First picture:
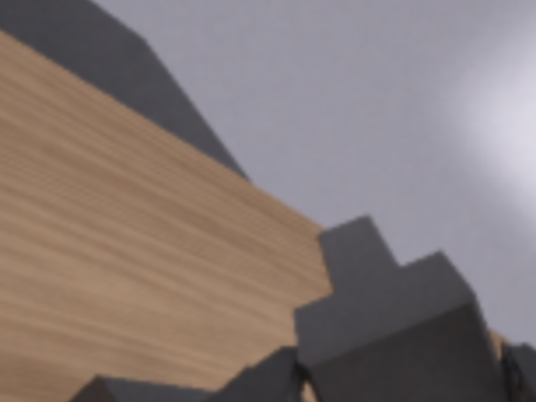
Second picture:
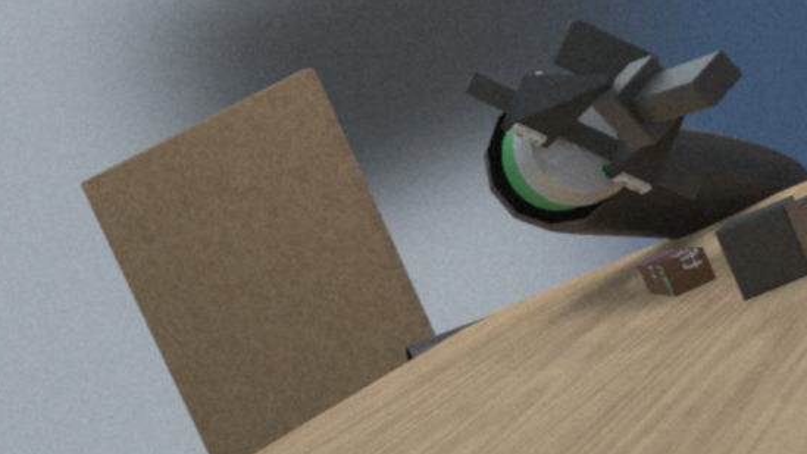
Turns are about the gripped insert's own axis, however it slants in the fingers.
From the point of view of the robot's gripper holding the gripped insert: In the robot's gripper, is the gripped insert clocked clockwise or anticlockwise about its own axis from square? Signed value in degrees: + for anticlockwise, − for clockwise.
20

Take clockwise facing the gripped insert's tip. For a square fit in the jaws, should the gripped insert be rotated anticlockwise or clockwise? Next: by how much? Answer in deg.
20° anticlockwise

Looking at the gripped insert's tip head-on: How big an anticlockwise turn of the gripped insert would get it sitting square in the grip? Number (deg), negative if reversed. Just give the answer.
20
